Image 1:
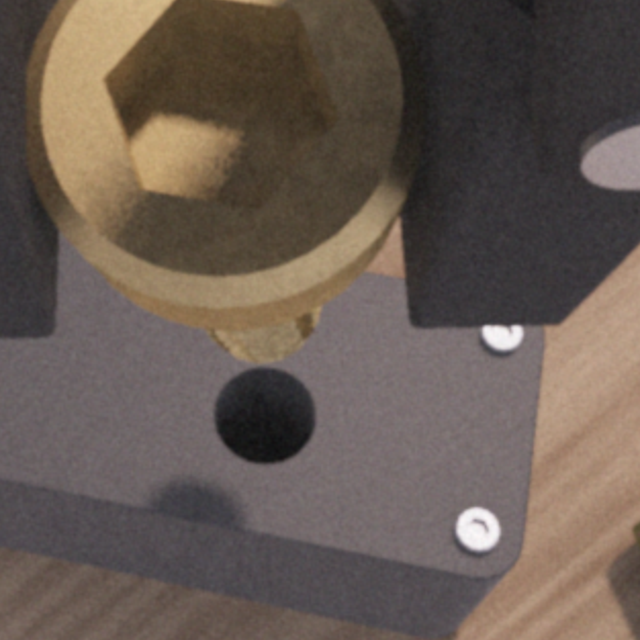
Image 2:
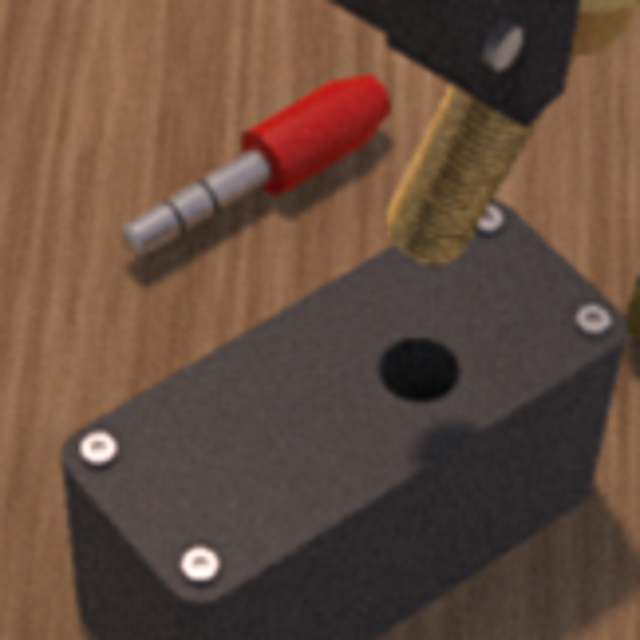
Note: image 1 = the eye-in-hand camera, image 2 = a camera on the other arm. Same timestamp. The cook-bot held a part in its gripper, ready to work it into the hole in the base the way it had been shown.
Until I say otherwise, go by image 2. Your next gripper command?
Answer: Tilt the part's top 12° to the left and 11° further from the camera, pivoting on its tip. Move the part 1.0 mm to the right. Then push it straight in.
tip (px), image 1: (260, 303)
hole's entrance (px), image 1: (264, 415)
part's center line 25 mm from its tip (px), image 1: (251, 259)
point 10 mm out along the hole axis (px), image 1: (266, 386)
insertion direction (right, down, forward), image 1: [0.05, 0.43, 0.90]
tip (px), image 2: (427, 227)
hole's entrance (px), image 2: (419, 369)
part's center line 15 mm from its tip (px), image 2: (457, 172)
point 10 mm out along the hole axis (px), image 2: (423, 327)
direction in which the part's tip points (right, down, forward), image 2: [-0.18, 0.34, 0.92]
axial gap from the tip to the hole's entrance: 32.0 mm
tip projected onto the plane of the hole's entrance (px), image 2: (412, 371)
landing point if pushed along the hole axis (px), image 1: (257, 410)

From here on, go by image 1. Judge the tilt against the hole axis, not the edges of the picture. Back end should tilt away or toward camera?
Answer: away

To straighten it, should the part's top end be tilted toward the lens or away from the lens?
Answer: Away from the lens, 16 degrees.
